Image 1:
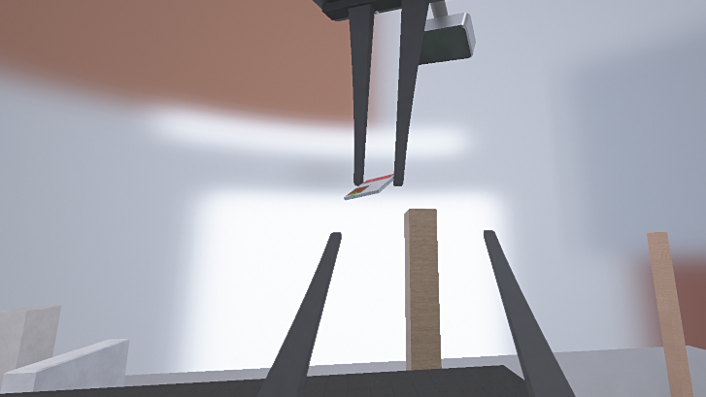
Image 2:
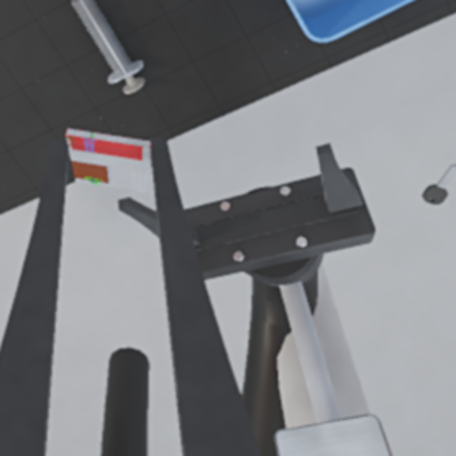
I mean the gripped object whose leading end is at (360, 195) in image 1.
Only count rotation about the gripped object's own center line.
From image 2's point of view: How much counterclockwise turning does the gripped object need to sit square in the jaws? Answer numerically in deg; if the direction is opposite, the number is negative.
12

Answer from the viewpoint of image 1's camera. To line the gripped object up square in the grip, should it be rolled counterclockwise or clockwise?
clockwise
